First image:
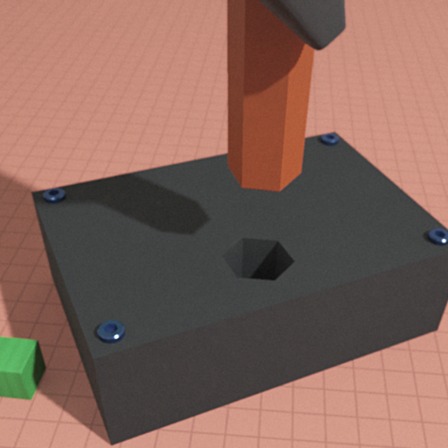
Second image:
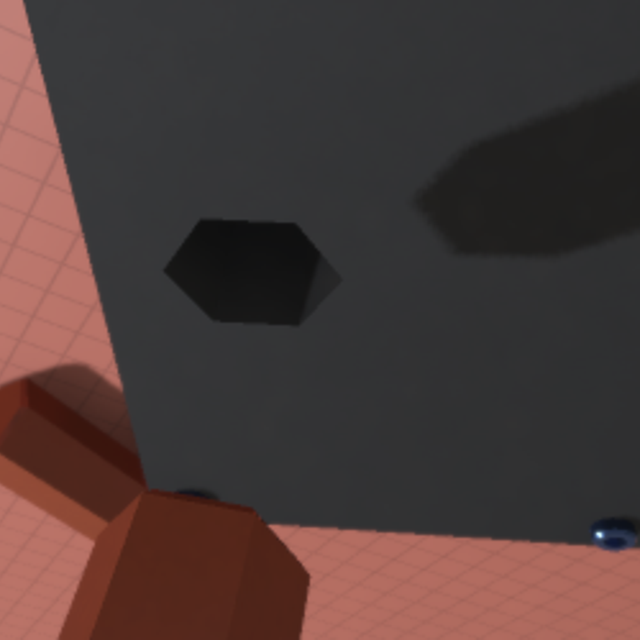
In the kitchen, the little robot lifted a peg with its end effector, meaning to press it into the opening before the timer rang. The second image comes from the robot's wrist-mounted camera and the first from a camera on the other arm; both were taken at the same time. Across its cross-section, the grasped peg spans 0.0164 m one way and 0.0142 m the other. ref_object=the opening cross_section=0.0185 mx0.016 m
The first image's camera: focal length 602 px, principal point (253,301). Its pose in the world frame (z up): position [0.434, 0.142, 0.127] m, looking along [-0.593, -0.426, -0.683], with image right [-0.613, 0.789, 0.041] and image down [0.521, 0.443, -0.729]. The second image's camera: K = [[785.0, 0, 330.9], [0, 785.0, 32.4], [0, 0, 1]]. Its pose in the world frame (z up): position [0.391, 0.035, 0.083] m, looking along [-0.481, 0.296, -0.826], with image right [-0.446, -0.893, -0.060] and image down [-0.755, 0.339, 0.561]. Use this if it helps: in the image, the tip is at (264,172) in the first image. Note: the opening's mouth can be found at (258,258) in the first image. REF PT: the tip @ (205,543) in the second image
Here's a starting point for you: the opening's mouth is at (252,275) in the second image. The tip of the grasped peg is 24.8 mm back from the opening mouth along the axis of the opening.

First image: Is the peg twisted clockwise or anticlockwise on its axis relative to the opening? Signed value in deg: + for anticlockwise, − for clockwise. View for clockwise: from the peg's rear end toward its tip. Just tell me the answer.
-2
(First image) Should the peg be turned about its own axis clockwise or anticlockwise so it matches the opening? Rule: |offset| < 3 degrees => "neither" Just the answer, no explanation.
neither
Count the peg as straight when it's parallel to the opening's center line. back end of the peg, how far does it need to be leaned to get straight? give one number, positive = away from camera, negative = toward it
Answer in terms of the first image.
+6°
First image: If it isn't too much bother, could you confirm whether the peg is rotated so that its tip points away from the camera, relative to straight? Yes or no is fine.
Yes
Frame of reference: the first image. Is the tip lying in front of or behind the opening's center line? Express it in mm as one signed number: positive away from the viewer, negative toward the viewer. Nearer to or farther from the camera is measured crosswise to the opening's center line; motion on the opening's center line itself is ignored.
0.1
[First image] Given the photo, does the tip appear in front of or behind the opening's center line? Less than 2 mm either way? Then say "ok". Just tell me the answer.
ok
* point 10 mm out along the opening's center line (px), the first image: (260,226)
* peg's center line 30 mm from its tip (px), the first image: (270,41)
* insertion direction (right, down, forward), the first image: [-0.04, 0.73, 0.68]
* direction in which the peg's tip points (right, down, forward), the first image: [-0.03, 0.65, 0.76]
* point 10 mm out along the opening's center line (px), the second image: (236,364)
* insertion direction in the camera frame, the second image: [0.06, -0.56, 0.83]
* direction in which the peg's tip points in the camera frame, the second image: [0.15, -0.51, 0.85]
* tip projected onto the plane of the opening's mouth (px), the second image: (252,276)
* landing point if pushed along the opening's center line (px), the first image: (258,258)
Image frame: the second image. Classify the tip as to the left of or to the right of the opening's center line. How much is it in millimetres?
0.0 mm
